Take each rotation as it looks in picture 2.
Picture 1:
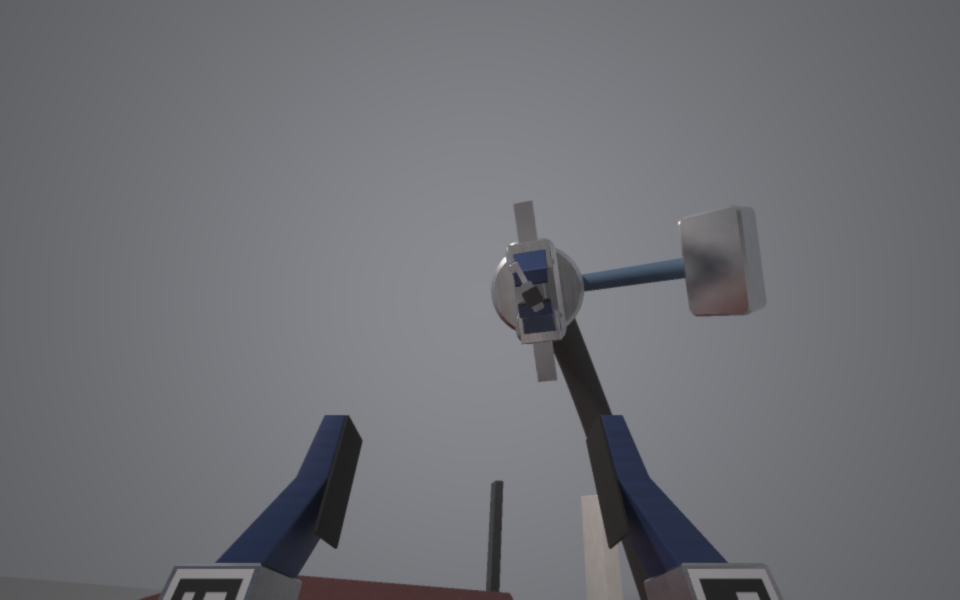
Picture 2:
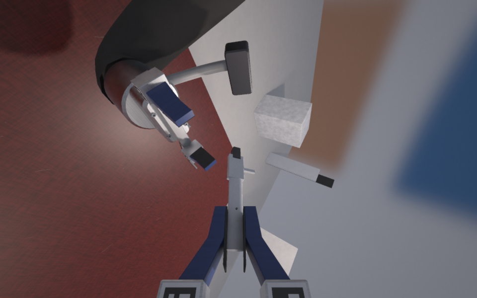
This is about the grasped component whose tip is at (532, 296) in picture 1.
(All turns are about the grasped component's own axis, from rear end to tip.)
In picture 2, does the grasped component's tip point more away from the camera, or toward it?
Away

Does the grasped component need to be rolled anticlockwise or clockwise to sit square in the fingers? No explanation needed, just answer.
Anticlockwise

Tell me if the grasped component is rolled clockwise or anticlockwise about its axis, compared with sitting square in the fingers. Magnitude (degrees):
Clockwise, 20 degrees
